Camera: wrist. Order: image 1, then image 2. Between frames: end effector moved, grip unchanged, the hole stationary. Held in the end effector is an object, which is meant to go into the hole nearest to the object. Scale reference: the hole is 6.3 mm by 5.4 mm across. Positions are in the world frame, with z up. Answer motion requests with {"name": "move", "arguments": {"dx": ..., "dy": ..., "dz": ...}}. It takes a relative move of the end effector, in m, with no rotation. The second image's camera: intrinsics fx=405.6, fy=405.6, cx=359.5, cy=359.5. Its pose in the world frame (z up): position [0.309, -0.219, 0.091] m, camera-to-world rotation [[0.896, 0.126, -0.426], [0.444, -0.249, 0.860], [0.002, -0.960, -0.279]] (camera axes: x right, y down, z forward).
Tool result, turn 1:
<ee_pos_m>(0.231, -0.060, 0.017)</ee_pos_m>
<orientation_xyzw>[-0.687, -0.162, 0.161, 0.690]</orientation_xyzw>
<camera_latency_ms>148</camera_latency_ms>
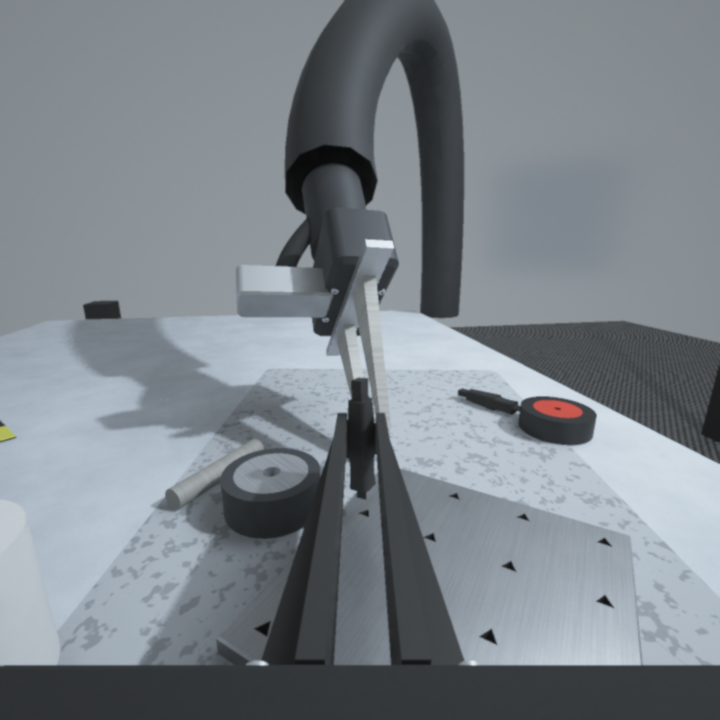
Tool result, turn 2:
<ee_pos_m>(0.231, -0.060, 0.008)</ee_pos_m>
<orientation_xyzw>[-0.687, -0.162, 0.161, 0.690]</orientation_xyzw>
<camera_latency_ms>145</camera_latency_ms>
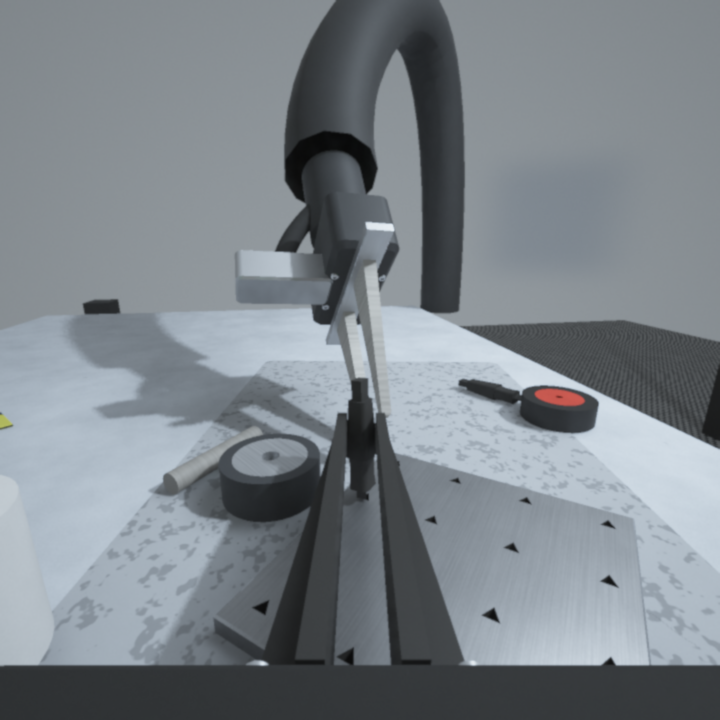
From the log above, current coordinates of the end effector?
(0.231, -0.060, 0.008)
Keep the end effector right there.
{"name": "move", "arguments": {"dx": 0.000, "dy": 0.000, "dz": 0.000}}
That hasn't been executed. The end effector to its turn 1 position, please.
{"name": "move", "arguments": {"dx": 0.000, "dy": 0.000, "dz": 0.009}}
